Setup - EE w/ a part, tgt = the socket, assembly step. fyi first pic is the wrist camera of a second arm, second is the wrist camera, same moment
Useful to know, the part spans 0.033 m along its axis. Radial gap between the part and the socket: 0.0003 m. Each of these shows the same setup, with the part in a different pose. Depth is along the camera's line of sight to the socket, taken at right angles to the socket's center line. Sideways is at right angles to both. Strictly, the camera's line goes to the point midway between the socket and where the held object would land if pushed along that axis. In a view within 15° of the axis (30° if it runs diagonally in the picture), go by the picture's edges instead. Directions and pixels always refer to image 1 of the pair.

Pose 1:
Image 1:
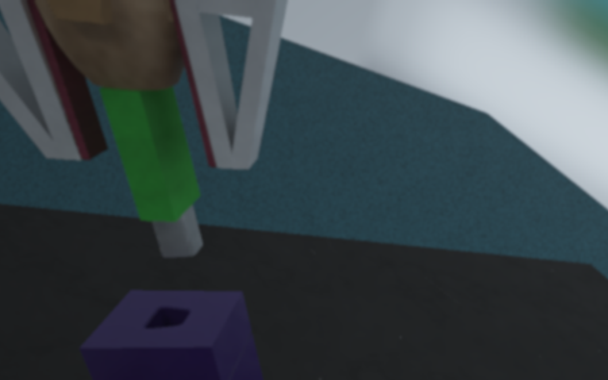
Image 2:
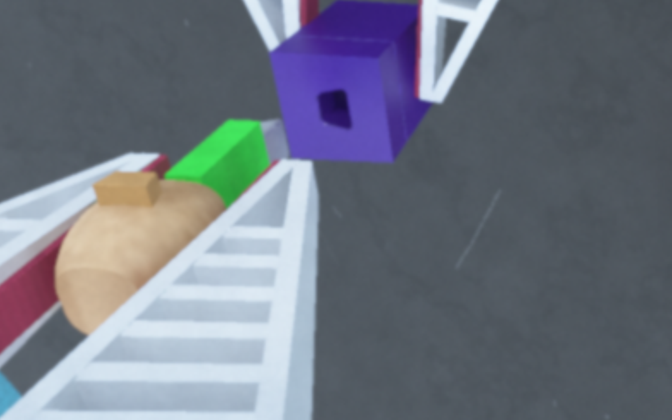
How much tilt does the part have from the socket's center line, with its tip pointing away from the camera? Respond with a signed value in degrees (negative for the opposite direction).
0
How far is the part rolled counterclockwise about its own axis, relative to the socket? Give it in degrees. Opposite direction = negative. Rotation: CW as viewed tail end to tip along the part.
0
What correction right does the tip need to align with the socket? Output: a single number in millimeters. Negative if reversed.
-4
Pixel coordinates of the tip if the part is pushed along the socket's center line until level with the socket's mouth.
[203, 317]

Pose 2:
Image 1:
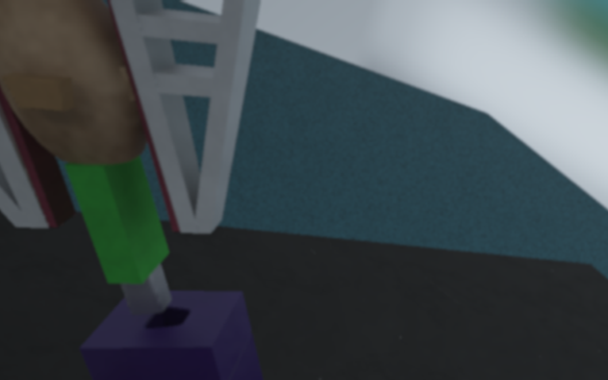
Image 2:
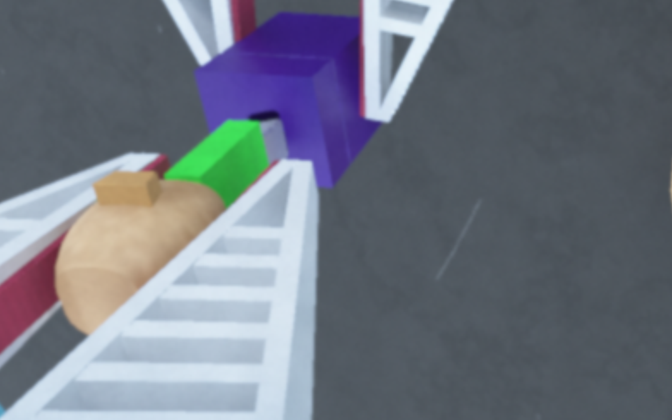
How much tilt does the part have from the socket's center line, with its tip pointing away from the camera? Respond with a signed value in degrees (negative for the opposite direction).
0
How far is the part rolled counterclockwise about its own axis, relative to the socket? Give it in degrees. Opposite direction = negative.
0
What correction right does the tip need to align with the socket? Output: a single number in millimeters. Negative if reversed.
1
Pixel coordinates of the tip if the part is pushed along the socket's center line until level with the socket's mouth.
[157, 317]

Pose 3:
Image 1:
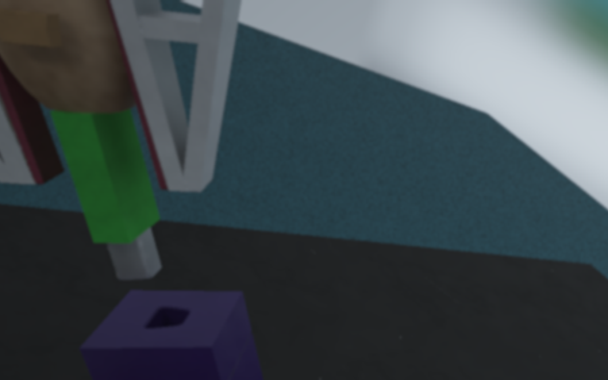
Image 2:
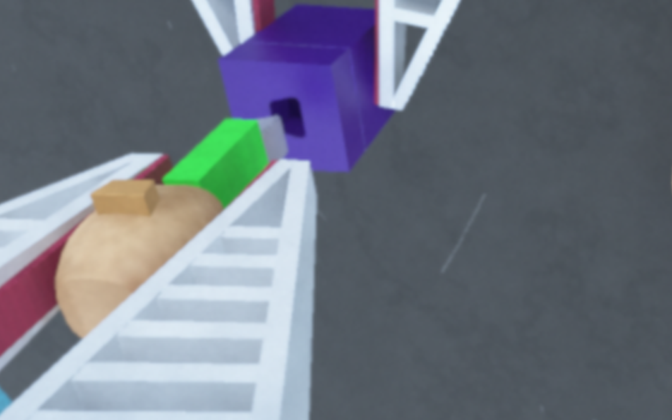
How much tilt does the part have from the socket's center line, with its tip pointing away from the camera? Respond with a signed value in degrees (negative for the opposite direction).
-2
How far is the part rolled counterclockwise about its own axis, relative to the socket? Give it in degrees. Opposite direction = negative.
0
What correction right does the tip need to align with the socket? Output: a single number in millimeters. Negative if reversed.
1
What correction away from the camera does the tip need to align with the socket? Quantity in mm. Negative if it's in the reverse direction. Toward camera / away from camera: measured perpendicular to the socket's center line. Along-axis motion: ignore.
0
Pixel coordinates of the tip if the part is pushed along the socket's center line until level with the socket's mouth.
[157, 320]
